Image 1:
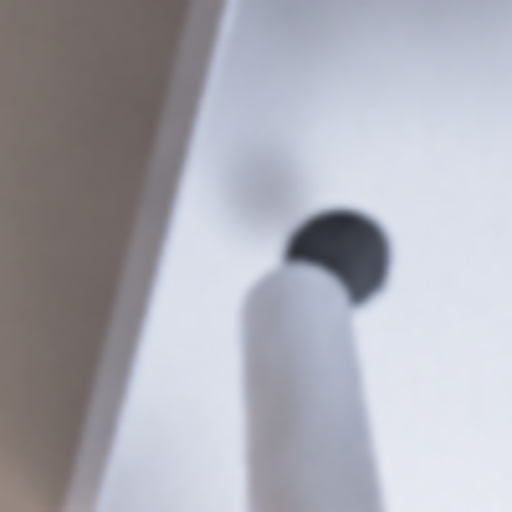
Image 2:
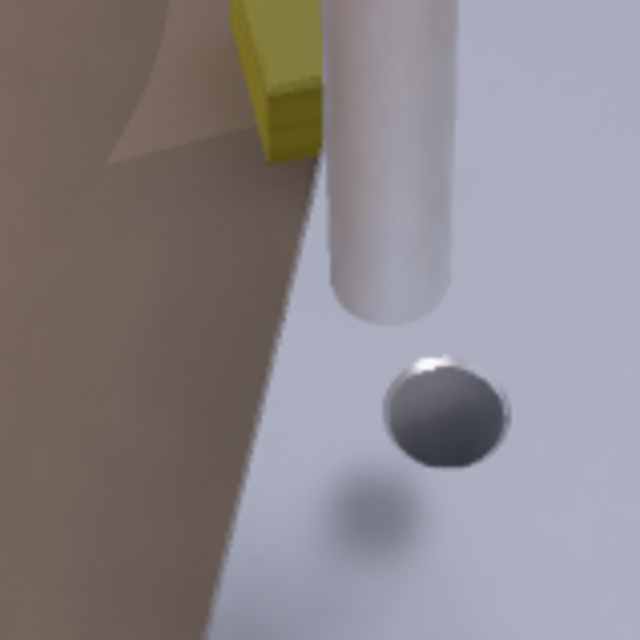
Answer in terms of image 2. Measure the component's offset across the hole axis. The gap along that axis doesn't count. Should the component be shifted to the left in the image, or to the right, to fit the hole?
It should be shifted to the right.

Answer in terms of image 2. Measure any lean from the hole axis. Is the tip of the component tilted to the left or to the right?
The tip is tilted to the right.
